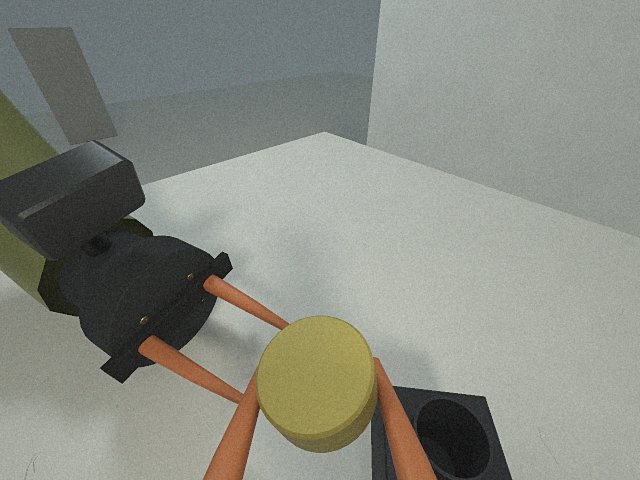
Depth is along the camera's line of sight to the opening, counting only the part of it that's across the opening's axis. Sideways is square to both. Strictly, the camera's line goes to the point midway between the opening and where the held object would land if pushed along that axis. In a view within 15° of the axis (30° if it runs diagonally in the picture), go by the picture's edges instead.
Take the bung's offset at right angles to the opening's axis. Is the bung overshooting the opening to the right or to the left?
left
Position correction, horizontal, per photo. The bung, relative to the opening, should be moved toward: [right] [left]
Right
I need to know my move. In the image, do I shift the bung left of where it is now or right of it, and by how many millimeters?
Right of it, 41 mm
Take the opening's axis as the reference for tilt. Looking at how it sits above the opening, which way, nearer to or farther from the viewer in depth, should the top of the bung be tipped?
Away from the viewer
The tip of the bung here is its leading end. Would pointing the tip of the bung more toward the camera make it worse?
No
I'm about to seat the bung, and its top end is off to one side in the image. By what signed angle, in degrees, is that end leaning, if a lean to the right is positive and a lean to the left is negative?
-7°
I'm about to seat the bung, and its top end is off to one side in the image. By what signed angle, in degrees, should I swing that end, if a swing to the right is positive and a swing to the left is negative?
7°
